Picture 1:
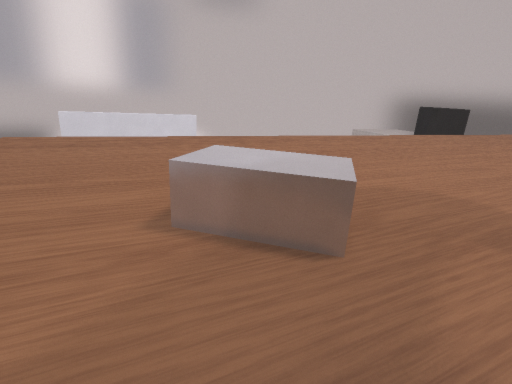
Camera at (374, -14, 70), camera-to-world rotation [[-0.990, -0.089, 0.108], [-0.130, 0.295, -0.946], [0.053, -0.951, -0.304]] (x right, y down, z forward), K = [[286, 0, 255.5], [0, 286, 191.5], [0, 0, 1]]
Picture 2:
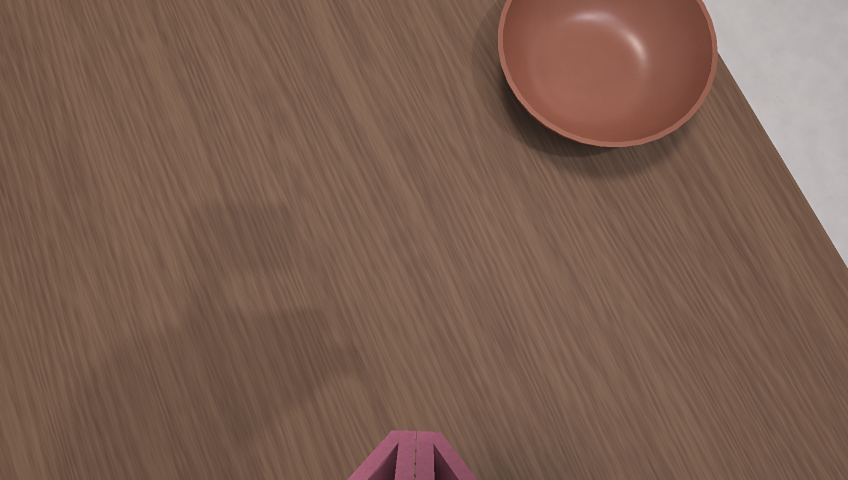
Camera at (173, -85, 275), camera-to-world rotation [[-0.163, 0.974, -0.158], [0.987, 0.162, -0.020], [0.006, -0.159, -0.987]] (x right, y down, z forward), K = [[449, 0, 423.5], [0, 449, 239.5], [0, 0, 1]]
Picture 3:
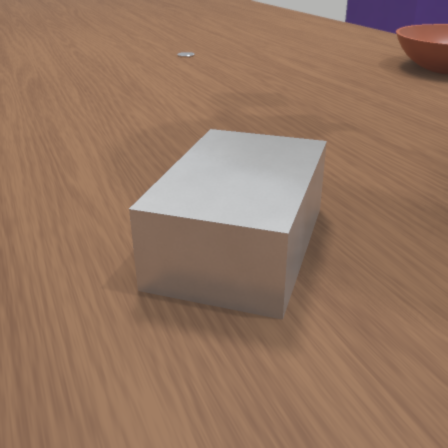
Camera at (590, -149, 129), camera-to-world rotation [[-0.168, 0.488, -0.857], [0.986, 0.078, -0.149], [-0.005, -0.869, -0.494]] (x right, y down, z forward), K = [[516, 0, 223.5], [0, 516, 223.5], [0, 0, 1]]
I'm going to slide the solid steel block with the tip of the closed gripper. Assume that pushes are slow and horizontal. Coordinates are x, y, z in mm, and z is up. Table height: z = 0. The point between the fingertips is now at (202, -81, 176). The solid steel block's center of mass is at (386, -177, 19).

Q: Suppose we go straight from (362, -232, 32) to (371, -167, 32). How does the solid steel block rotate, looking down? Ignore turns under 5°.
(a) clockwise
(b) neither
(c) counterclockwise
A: a
